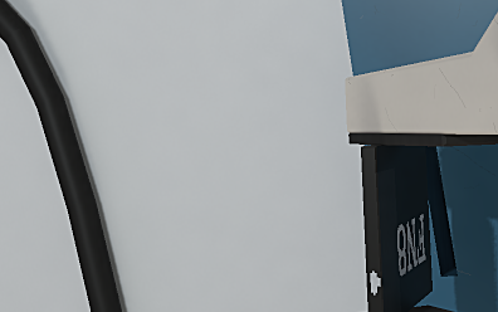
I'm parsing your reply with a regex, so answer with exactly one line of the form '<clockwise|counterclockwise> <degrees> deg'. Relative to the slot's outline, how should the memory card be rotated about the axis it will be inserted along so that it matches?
counterclockwise 6 deg
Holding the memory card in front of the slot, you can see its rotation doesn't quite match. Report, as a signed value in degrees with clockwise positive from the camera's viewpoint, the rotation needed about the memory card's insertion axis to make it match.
-6 degrees
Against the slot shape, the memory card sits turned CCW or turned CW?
CW
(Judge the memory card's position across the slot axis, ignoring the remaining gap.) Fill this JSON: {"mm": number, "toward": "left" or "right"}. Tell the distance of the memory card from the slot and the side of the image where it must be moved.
{"mm": 0.9, "toward": "left"}
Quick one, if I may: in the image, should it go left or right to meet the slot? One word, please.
left
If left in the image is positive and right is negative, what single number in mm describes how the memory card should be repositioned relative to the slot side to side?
+0.9 mm
